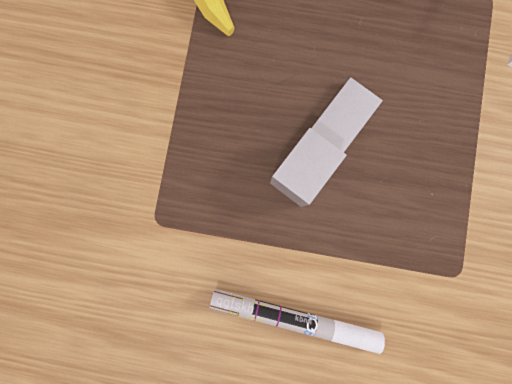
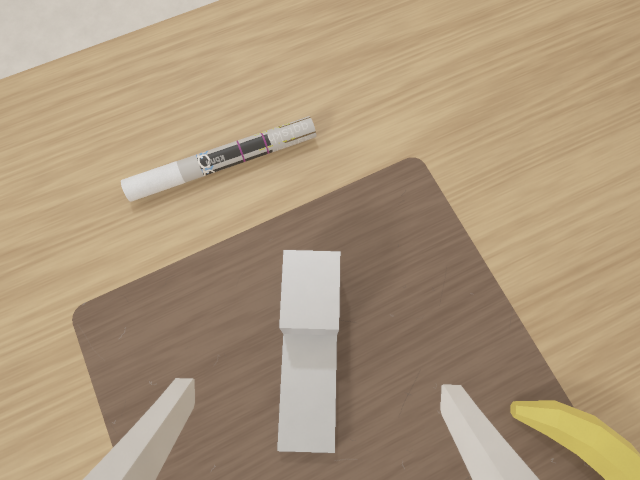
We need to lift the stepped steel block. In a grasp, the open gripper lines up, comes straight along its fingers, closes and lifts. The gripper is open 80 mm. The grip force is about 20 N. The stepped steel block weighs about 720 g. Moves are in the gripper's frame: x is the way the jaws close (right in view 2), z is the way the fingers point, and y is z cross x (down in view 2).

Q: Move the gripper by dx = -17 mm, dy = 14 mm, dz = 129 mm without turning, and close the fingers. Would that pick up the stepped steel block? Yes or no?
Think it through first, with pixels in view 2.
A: Open fingertips: (224, 315) and (357, 318)
Their height above the table: 28 mm
Way in: clear.
The fingers overlap it by 18 mm from their tips.
Width at the pads: 33 mm
Once gripped, the pads press on it head-on.
Weight: about 720 g
Center of mass: (310, 321)
The pads can hold that.
Answer: Yes
